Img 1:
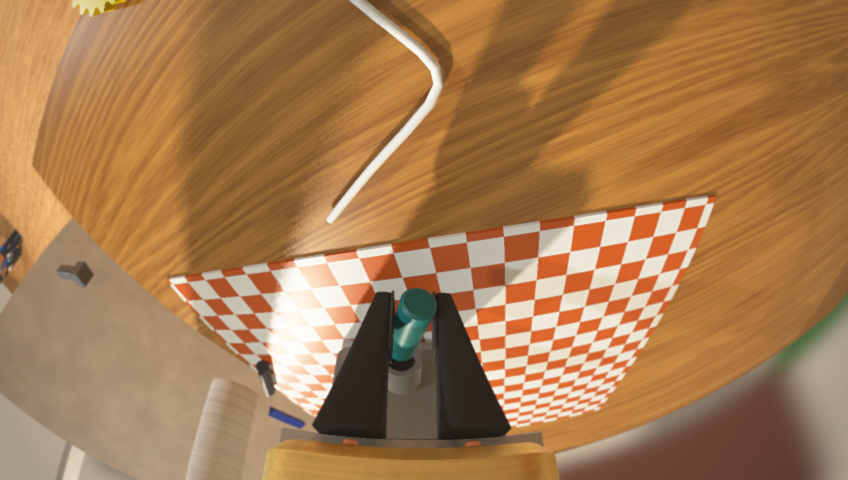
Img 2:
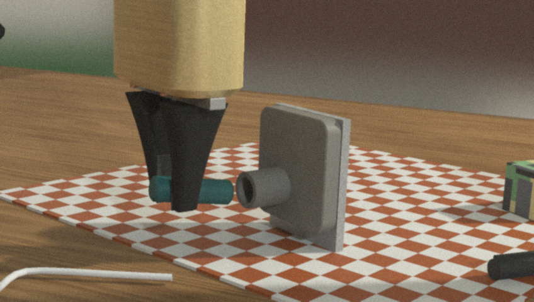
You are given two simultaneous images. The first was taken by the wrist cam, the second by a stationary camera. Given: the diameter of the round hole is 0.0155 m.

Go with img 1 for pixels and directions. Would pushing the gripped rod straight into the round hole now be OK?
No. Swing the gripped rod's rear end 9 degrees to the left and 8 degrees away from the viewer, pivoting on its tip. Then push it straight in.
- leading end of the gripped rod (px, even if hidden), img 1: [400, 348]
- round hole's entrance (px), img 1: [401, 358]
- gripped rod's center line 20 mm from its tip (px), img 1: [407, 331]
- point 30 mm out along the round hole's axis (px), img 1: [399, 327]
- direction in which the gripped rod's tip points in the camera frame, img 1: [-0.21, 0.65, 0.73]
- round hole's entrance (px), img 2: [245, 190]
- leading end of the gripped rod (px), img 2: [229, 192]
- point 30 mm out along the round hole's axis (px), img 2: [201, 196]
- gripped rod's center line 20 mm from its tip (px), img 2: [197, 190]
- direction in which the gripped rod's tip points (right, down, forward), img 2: [0.89, 0.07, 0.46]
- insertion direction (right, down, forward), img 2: [0.81, -0.09, 0.58]
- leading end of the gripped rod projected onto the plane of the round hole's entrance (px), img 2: [245, 189]
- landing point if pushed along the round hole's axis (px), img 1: [401, 358]
